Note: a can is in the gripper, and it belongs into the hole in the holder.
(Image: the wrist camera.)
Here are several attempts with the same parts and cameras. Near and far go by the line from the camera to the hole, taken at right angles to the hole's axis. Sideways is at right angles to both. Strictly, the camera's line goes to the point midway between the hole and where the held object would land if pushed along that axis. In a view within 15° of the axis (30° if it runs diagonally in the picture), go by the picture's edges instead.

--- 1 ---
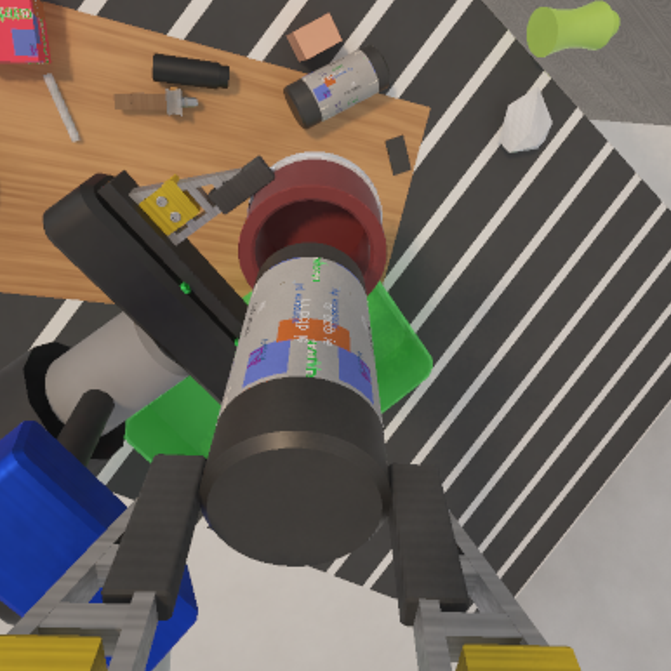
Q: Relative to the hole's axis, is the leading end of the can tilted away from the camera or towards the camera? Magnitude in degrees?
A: 0.0 degrees

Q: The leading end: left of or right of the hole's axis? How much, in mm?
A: 0.0 mm

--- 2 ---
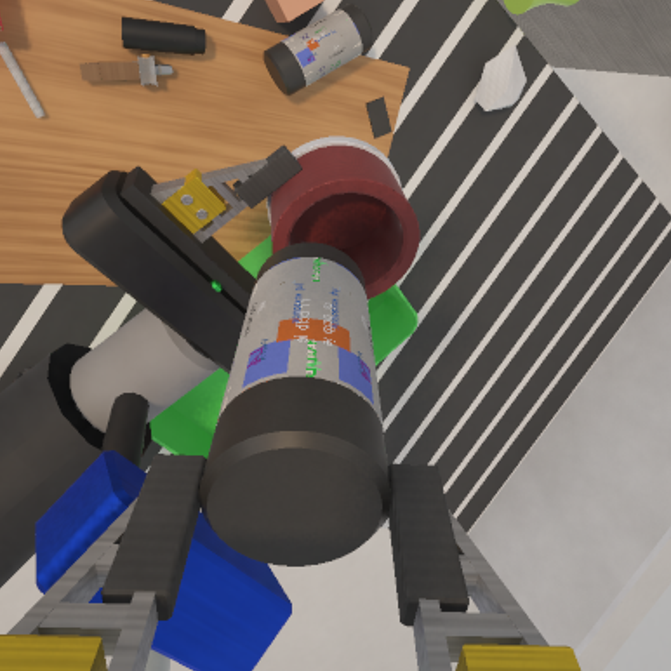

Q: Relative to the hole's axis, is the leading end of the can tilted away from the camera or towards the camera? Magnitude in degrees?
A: Away, 7.3 degrees

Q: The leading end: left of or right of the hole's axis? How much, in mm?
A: Left, 16.4 mm

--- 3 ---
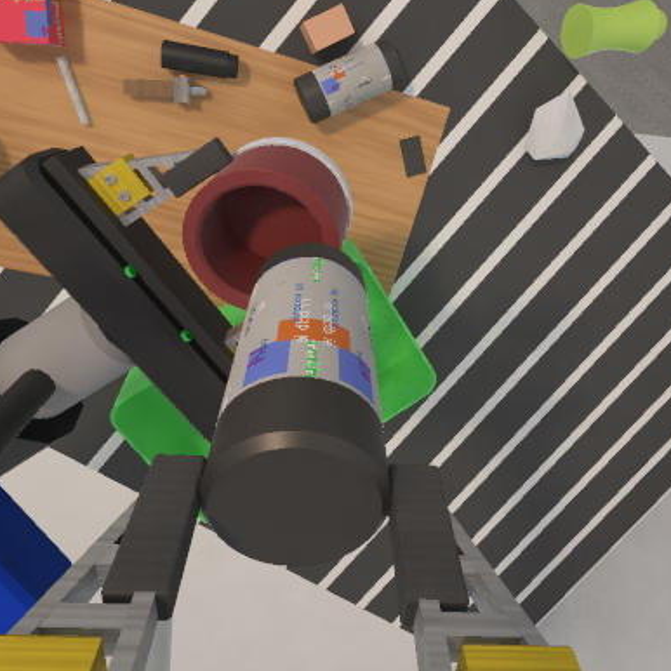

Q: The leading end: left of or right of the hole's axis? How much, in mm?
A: Right, 22.2 mm

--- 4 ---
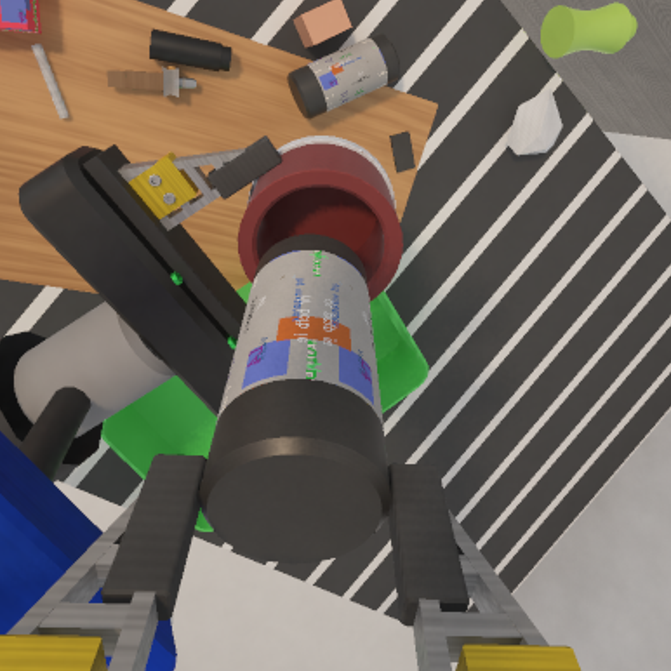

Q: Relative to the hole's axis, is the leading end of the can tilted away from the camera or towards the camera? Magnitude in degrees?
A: Towards, 3.0 degrees

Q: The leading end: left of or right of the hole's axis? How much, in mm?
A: Left, 2.7 mm

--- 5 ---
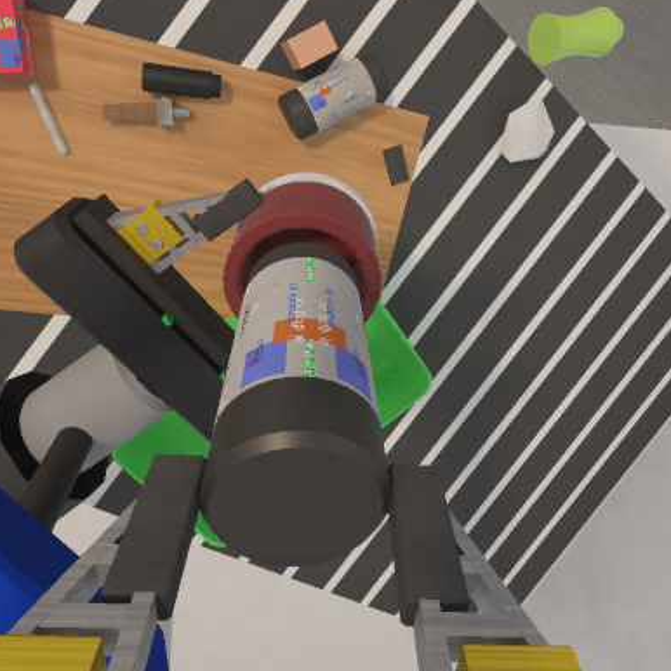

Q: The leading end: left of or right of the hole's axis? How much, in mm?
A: Right, 0.1 mm
